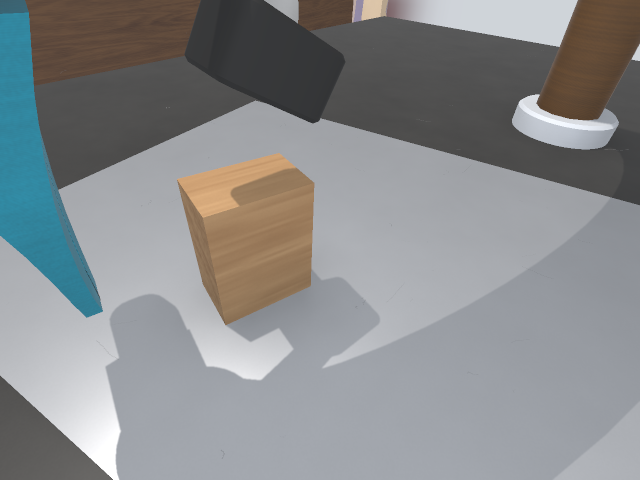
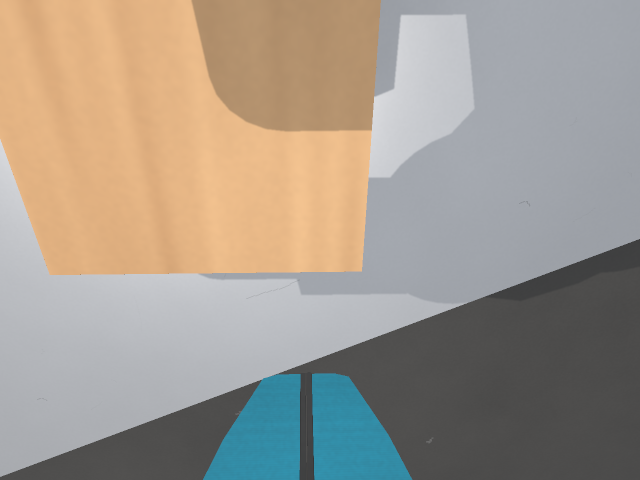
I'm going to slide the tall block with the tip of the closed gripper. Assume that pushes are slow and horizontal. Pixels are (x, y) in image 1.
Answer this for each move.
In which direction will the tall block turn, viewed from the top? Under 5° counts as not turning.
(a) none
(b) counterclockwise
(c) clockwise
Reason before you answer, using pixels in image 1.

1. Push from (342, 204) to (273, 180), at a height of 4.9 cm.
Center of mass: (252, 239)
Looking along the push, its line passes 2.7 cm right of the center of mass.
Pushing on the right turns it counterclockwise.
Answer: b
